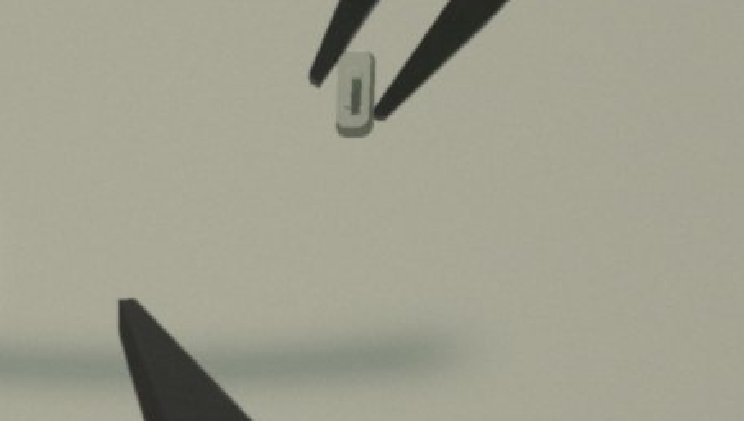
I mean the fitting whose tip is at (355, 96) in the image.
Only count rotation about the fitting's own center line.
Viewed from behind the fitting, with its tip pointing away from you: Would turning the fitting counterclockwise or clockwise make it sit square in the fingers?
counterclockwise

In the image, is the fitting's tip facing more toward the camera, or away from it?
toward
